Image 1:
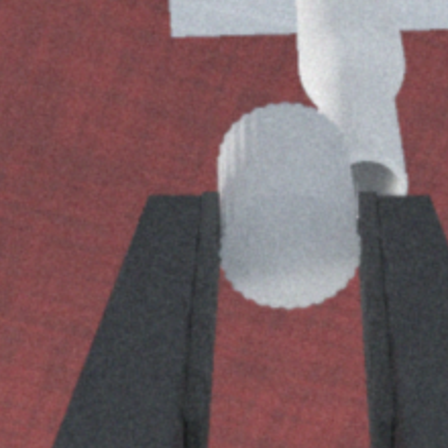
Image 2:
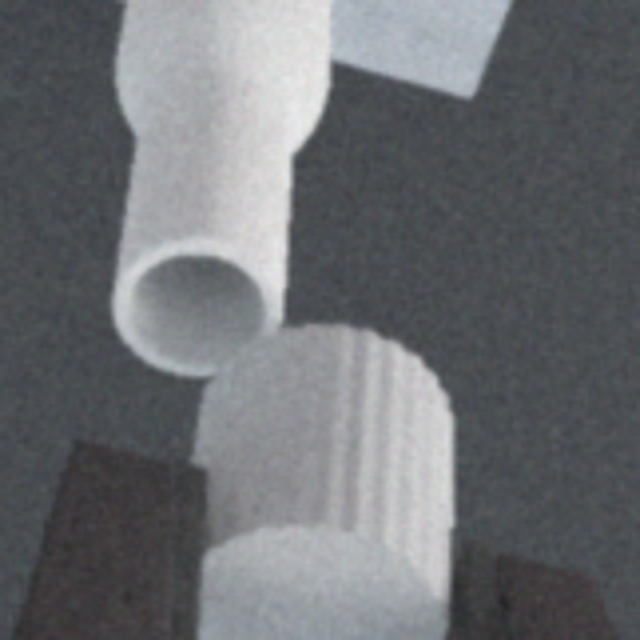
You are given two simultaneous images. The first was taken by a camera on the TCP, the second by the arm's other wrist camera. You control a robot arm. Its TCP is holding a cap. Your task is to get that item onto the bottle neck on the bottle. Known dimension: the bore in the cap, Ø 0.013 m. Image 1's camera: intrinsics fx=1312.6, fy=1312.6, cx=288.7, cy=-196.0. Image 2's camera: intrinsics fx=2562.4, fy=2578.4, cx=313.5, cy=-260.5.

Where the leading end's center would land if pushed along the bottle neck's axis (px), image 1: [283, 155]
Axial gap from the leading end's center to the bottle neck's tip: 0 mm
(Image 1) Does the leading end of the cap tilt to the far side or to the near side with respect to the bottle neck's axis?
Far side
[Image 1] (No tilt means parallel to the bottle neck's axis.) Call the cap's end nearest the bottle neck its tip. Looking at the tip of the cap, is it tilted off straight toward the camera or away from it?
Away
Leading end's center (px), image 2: [326, 424]
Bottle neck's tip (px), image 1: [365, 188]
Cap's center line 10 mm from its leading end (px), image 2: [317, 531]
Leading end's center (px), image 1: [284, 157]
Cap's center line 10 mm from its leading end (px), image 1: [287, 206]
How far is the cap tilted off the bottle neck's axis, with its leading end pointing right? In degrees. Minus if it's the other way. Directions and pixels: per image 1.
-2
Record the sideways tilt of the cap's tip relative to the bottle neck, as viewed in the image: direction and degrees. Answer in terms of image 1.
Left, 2°
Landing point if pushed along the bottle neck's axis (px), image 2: [326, 419]
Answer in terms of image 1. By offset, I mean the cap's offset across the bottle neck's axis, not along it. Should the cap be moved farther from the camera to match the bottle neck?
Yes
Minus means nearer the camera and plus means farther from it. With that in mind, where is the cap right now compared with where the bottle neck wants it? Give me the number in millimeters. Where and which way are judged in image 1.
-6 mm
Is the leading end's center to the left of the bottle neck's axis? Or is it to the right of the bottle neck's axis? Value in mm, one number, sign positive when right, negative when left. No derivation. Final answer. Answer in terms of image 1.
-11
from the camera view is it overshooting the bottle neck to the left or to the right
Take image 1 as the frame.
to the left
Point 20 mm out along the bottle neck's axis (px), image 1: [377, 298]
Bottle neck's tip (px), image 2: [197, 310]
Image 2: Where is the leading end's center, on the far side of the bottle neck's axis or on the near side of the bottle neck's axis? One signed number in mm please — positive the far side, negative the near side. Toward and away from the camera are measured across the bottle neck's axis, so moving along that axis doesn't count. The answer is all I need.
8
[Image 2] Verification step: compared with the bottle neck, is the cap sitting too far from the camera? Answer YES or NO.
YES
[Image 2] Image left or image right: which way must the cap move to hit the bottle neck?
Image left
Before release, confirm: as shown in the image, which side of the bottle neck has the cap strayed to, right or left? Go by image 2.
Right
